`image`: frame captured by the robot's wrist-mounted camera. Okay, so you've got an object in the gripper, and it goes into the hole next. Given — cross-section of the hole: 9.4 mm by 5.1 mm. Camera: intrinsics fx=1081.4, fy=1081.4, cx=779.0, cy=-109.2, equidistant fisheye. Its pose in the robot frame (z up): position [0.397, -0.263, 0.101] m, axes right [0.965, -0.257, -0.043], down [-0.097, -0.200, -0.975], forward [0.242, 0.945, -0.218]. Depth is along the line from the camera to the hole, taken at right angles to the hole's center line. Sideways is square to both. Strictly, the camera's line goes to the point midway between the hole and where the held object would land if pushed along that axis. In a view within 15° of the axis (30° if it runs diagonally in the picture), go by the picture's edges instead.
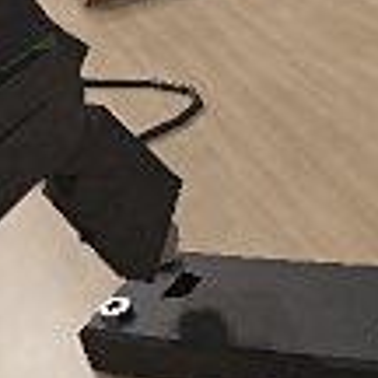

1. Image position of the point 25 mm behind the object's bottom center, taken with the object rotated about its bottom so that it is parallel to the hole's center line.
(133, 110)
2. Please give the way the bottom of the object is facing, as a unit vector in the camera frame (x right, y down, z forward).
[-0.01, 0.68, 0.74]
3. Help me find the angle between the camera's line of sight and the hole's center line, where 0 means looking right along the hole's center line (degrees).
61
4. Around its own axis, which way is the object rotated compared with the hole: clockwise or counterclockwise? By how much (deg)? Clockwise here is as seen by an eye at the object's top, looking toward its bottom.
Hard to tell from this view: probably between 8° clockwise and 24° counterclockwise. A closer look or another angle would help.
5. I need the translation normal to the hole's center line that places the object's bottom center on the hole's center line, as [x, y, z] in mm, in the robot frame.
[0.8, -1.1, 0.0]
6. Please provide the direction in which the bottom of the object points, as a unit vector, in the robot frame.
[0.10, 0.56, -0.82]
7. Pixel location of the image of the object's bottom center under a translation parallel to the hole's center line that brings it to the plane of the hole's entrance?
(180, 282)
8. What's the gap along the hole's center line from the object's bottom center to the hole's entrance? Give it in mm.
7 mm
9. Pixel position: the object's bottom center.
(170, 247)
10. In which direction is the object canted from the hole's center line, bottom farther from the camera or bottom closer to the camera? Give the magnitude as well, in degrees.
30° farther
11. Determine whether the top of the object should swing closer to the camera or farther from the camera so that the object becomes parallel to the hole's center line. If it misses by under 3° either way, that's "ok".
Farther
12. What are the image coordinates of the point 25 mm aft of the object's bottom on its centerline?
(98, 175)
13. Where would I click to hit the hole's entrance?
(183, 285)
